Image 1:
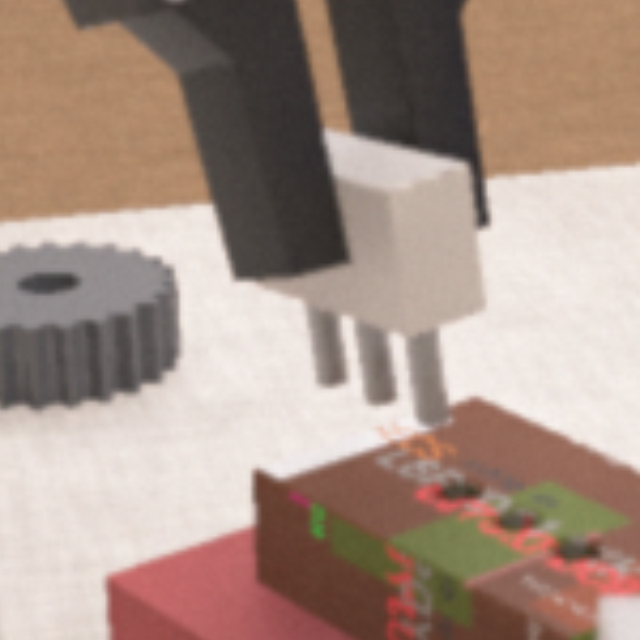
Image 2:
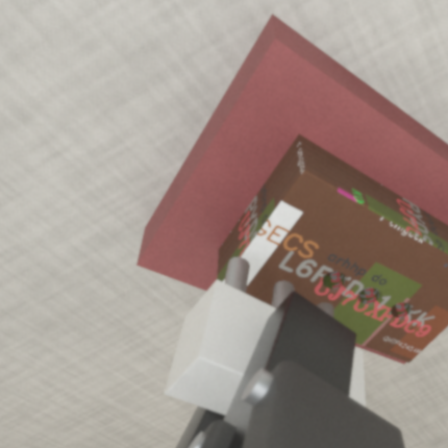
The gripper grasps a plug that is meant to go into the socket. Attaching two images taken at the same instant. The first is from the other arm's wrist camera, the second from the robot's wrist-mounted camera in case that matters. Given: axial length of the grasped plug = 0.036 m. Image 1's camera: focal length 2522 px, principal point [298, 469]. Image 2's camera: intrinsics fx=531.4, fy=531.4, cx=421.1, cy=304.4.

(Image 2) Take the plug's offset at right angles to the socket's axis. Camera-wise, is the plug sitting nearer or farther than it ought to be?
nearer
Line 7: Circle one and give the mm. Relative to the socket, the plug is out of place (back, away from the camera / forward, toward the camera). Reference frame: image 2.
Forward, toward the camera, 16.5 mm
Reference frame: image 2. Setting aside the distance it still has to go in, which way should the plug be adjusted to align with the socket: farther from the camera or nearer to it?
Farther
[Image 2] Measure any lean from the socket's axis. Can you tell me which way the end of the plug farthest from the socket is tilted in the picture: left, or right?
Left
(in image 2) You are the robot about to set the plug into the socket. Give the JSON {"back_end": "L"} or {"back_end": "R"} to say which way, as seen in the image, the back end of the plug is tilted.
{"back_end": "L"}
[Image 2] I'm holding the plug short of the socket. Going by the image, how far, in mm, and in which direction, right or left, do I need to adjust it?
21.3 mm, right
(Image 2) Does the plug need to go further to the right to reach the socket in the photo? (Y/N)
Y
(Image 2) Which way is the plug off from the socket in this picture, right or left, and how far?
Left, 21.3 mm
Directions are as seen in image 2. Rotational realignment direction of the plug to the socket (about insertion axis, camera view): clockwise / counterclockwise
counterclockwise
